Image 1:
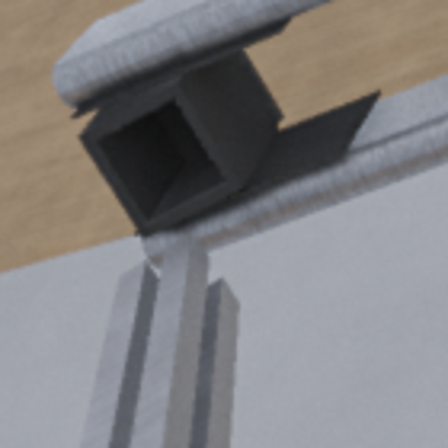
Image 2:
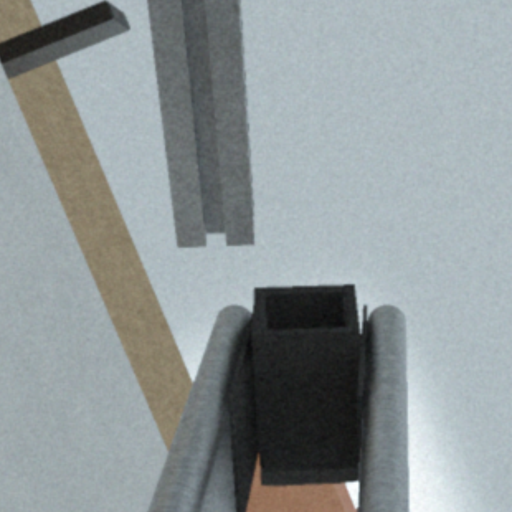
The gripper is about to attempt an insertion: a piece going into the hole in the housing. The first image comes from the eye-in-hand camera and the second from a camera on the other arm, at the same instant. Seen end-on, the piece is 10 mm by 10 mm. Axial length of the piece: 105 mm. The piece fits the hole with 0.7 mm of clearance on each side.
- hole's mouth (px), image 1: (159,162)
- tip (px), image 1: (179,289)
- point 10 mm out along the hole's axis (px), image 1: (137,194)
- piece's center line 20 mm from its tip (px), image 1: (171,345)
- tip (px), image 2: (216,223)
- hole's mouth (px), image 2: (305,308)
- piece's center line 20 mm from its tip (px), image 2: (204,90)
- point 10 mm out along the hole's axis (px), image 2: (303,242)
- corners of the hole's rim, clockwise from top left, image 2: (265,291), (344,289), (348,325), (263,328)
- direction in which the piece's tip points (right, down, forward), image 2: [-0.03, 0.74, 0.67]
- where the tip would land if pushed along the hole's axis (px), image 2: (222,308)
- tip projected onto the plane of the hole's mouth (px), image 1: (205,245)

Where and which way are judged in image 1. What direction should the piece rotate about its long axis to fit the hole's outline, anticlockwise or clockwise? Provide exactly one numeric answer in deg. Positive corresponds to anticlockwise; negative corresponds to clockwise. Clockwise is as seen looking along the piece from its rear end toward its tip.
-1

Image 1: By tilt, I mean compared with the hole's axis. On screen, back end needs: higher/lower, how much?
Lower, 7°

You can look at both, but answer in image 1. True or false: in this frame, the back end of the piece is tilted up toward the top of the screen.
True

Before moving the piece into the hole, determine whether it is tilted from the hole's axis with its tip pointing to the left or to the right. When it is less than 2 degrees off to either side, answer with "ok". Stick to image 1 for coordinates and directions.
left

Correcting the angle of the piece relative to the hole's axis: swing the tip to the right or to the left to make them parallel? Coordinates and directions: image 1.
right

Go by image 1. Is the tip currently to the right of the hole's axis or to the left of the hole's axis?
right

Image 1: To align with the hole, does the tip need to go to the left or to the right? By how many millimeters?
5 mm left

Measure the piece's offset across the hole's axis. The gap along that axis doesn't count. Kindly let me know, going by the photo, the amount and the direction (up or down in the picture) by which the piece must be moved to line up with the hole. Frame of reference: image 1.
Up, 10 mm
